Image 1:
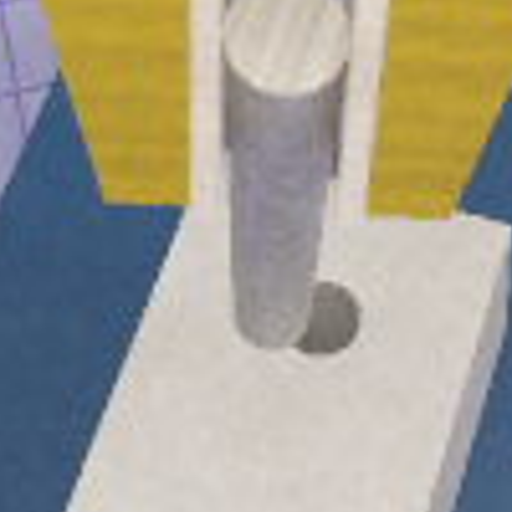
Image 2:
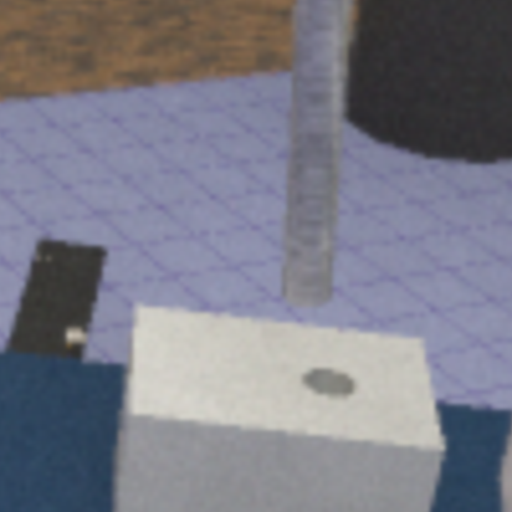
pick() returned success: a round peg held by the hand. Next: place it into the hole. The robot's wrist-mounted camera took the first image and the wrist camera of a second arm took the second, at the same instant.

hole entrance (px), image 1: (321, 318)
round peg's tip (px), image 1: (271, 312)
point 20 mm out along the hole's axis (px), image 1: (308, 246)
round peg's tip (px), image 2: (306, 293)
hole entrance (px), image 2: (329, 382)
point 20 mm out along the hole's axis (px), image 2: (351, 274)
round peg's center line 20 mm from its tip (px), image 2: (312, 188)
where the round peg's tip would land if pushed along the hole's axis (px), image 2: (292, 370)
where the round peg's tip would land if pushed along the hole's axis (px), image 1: (283, 361)
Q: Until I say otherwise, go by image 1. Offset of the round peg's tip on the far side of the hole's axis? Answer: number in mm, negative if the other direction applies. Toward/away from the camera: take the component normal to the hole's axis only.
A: -4.2
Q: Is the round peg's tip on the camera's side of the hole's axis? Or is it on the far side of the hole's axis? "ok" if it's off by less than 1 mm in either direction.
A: camera's side
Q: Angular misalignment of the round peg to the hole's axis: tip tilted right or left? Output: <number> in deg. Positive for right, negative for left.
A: -4
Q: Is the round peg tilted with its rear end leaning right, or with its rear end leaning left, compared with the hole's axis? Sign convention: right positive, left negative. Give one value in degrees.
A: +4
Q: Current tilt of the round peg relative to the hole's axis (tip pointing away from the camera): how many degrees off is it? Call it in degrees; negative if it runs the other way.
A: +10
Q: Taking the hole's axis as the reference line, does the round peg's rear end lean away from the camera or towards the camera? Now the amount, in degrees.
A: 10 deg towards
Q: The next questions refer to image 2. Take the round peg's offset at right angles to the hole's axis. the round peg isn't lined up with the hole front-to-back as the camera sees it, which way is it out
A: back, away from the camera
